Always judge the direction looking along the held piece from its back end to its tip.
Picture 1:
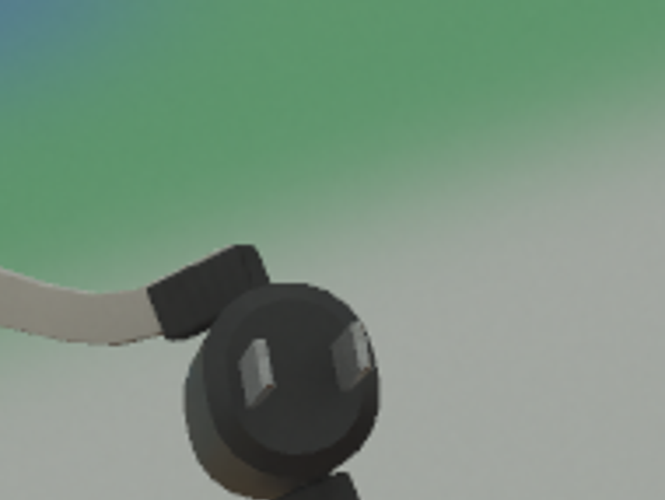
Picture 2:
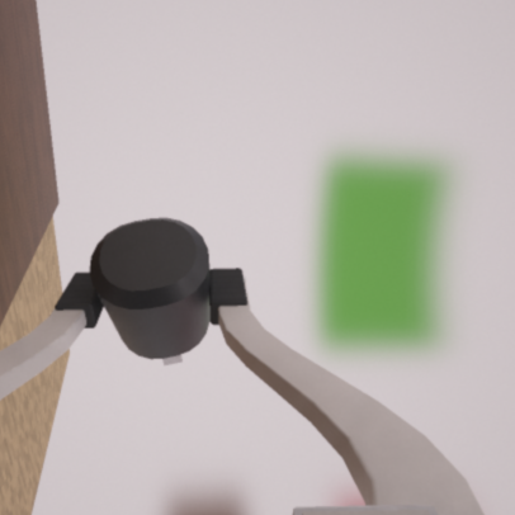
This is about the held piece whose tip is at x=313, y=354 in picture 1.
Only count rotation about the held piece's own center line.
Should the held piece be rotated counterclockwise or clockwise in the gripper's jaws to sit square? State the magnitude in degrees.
clockwise, 11°
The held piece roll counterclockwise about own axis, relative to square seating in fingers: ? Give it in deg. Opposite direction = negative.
11
